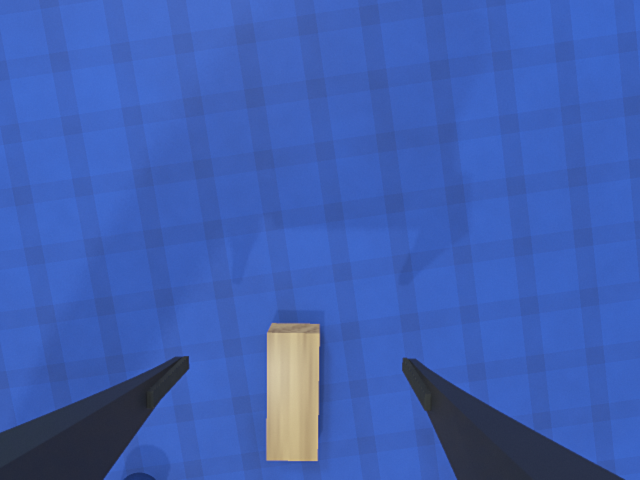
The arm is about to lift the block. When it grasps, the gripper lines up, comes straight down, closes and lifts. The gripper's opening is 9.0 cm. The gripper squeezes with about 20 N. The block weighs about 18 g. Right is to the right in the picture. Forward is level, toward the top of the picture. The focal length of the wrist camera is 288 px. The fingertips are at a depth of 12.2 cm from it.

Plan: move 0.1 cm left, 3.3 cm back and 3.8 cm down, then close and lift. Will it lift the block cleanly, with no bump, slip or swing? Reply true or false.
true

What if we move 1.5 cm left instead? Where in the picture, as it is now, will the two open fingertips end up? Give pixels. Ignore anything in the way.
(155, 362) and (366, 363)

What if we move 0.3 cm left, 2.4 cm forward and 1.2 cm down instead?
(193, 299) and (387, 300)
